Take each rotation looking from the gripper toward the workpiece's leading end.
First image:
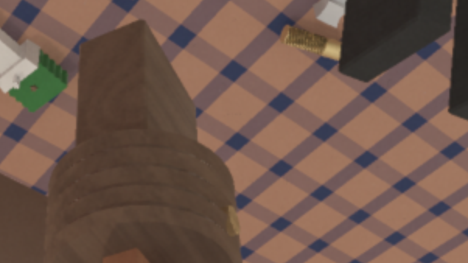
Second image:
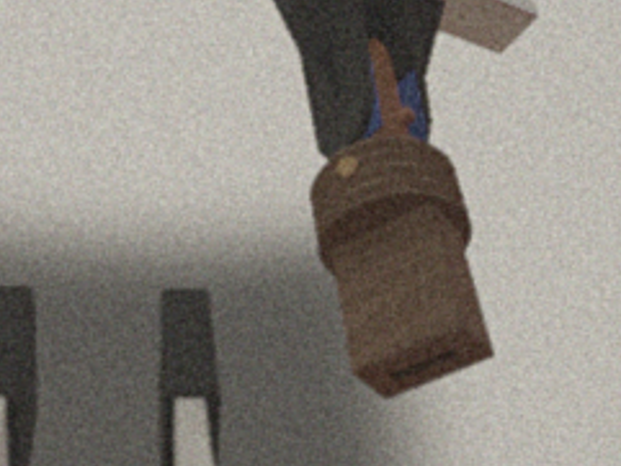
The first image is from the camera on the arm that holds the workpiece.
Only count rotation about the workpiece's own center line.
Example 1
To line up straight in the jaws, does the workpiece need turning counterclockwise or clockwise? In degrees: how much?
25° clockwise
